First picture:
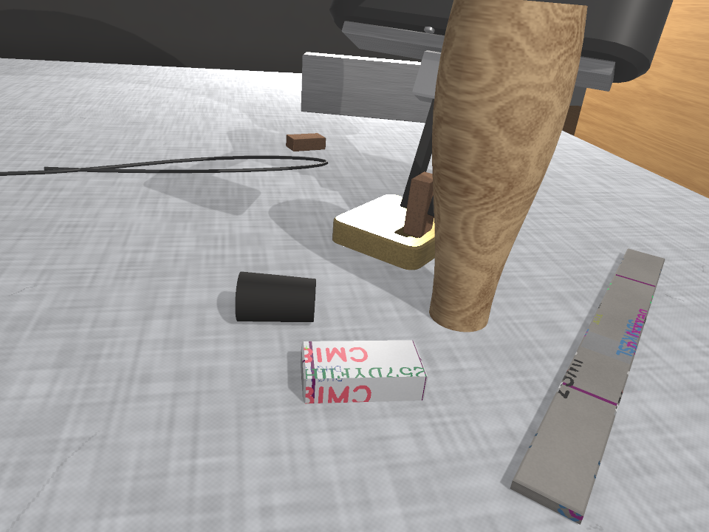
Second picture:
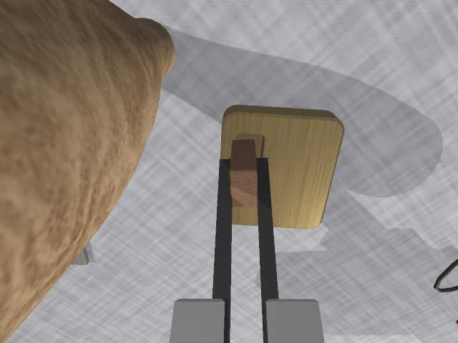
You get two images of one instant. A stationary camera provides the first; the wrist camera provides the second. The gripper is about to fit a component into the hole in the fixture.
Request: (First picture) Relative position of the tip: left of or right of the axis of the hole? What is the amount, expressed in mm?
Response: right, 2 mm

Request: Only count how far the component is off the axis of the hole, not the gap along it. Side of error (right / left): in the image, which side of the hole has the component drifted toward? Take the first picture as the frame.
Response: Right

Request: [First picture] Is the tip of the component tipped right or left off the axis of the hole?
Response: left

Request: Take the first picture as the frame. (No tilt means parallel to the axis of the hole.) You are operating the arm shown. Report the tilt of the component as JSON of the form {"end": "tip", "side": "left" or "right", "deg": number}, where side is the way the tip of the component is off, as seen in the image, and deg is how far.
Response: {"end": "tip", "side": "left", "deg": 1.6}

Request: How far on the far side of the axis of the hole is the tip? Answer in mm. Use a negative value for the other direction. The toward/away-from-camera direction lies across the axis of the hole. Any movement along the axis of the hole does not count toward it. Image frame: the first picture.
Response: 0

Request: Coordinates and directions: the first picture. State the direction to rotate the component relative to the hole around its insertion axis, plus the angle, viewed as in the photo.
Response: clockwise, 6.7°

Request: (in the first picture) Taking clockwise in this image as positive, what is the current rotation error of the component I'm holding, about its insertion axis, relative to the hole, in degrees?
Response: -6.7°

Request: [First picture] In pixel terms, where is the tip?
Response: (417, 230)

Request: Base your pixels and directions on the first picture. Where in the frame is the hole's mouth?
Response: (412, 230)

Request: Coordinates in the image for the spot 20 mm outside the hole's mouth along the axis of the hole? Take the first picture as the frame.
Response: (417, 193)

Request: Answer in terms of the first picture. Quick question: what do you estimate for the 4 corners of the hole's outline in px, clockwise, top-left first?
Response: (393, 232), (411, 222), (431, 229), (414, 239)

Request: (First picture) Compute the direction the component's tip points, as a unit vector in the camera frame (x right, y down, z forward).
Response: [-0.10, 0.88, 0.46]

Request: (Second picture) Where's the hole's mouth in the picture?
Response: (249, 153)

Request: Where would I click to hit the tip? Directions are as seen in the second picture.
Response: (244, 155)

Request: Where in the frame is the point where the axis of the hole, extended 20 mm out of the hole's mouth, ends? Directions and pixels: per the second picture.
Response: (250, 175)

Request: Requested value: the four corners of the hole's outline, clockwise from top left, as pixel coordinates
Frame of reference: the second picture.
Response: (236, 133), (264, 135), (260, 172), (234, 171)

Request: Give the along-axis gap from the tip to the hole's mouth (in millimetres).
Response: 0 mm

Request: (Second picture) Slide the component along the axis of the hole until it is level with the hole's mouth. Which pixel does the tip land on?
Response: (244, 155)

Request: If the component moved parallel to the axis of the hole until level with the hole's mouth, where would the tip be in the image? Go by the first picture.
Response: (417, 231)

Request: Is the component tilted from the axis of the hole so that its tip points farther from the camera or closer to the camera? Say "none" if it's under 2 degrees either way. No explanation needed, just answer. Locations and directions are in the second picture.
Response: none
